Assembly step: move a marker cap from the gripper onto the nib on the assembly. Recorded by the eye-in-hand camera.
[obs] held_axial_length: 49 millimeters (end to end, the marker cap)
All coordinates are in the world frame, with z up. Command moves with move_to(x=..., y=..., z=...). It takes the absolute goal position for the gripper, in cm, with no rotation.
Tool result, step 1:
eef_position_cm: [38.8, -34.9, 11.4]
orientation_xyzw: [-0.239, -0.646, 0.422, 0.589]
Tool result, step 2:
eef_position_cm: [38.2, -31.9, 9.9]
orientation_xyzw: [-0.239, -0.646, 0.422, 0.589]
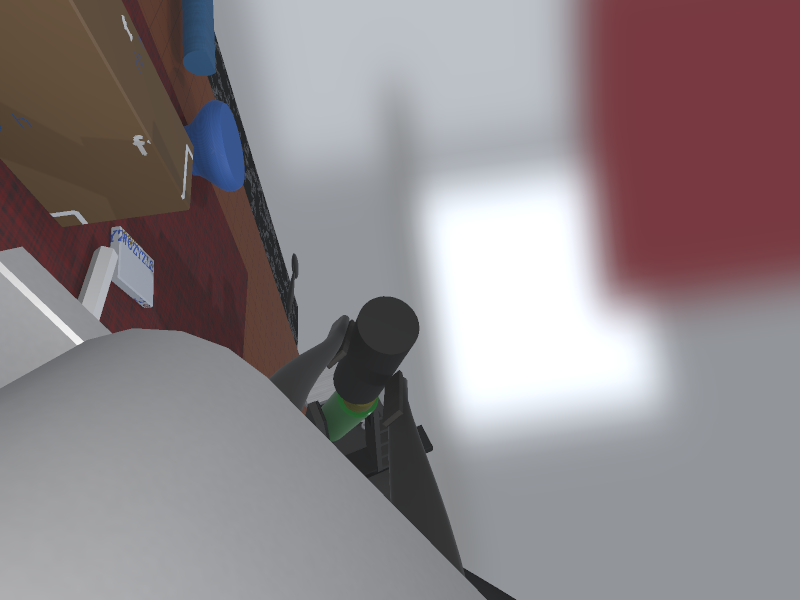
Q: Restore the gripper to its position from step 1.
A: move_to(x=38.8, y=-34.9, z=11.4)
